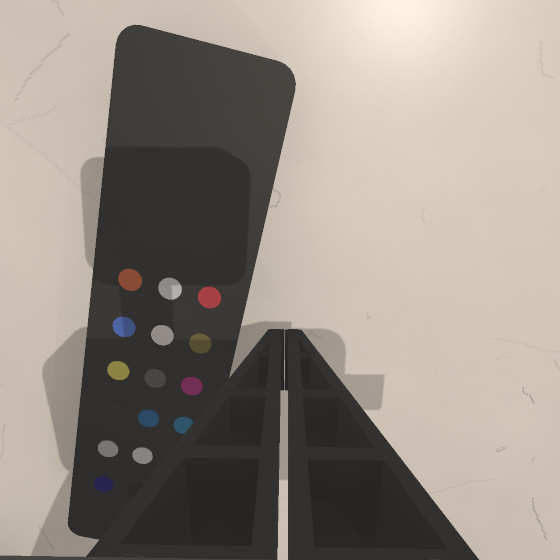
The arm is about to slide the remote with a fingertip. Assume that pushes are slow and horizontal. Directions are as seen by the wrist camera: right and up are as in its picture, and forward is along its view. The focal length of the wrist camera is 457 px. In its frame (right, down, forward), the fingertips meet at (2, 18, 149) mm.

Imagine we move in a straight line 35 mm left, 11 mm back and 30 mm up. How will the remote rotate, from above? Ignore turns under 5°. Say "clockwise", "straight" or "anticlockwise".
anticlockwise

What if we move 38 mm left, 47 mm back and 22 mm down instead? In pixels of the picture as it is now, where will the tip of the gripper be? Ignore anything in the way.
(114, 462)

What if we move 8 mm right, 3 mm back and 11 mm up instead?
(310, 303)

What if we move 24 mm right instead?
(357, 336)

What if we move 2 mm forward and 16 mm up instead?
(284, 287)
